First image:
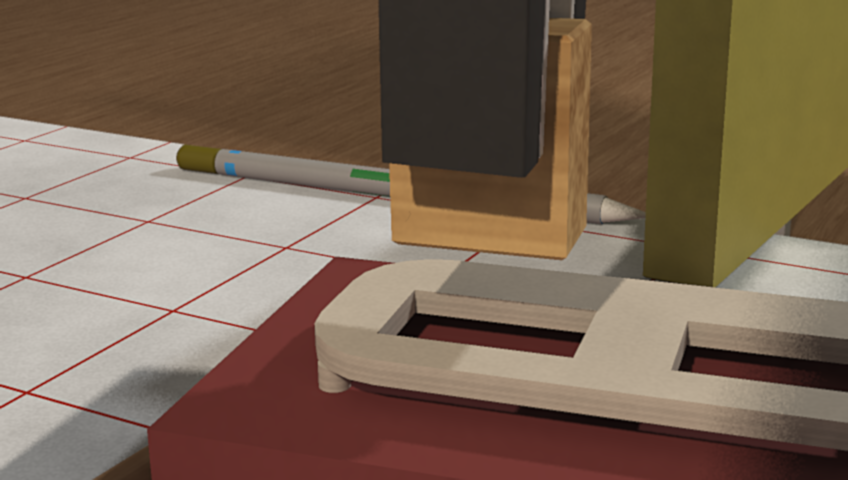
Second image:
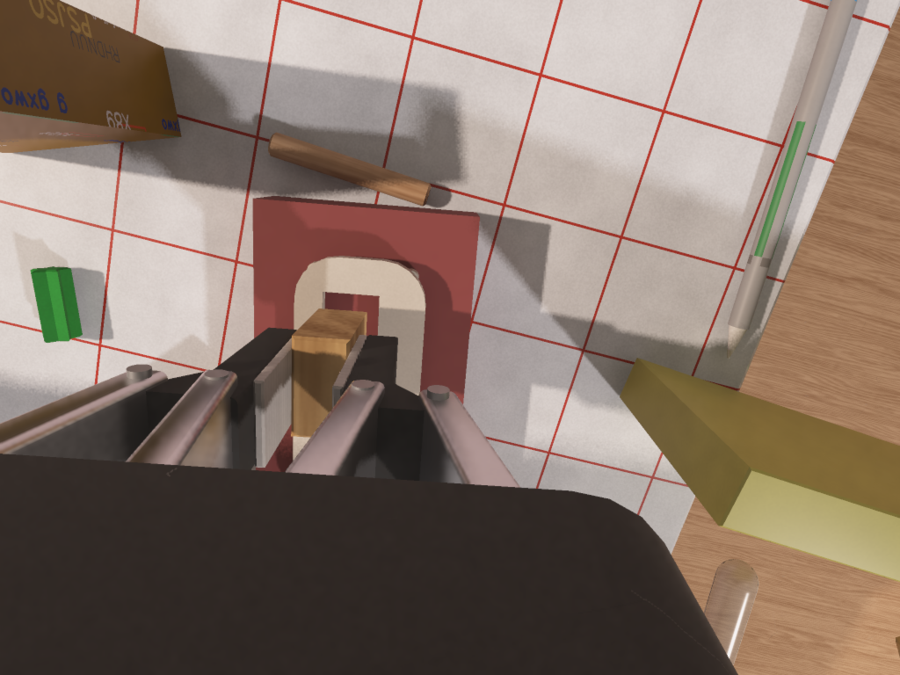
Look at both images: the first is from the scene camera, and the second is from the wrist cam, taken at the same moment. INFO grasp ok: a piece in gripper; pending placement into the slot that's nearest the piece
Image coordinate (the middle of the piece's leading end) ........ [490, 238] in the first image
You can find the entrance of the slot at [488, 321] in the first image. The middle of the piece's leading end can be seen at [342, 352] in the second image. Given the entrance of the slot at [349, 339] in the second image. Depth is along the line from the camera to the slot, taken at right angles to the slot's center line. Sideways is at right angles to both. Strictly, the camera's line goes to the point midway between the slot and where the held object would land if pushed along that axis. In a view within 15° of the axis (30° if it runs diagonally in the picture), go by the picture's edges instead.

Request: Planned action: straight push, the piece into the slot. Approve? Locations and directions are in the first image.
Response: Yes. It's lined up and straight, so slide it straight in.
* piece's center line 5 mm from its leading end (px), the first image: [490, 207]
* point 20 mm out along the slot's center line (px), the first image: [489, 200]
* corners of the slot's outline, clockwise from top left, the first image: [414, 289], [597, 310], [573, 357], [376, 333]
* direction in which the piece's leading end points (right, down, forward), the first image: [0.02, 0.94, 0.34]
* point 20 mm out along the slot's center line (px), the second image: [338, 358]
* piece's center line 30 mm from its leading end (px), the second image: [321, 386]
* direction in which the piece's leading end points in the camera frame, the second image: [-0.02, -0.26, 0.96]
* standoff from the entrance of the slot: 13.9 mm
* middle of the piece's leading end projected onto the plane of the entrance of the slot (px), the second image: [349, 340]
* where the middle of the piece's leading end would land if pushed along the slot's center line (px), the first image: [489, 321]
